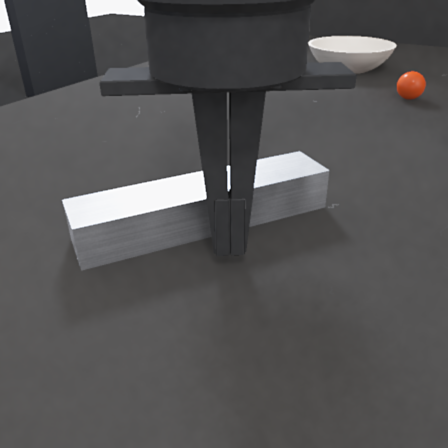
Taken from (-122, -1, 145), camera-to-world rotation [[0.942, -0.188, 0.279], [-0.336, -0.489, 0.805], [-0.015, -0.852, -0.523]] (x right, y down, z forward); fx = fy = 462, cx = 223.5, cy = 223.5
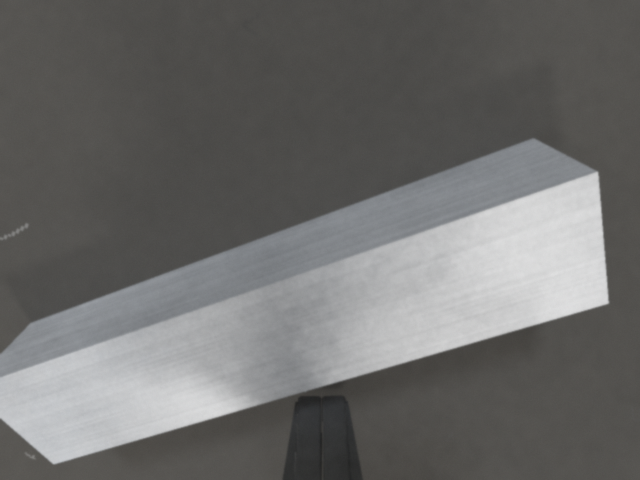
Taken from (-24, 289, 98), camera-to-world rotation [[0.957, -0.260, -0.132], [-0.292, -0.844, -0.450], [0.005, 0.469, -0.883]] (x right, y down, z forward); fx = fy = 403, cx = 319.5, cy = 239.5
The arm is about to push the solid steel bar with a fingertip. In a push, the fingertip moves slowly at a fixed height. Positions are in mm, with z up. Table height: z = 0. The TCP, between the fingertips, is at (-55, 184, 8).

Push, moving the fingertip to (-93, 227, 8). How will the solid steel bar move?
It slides, and turns clockwise by about 20° (seen from above).
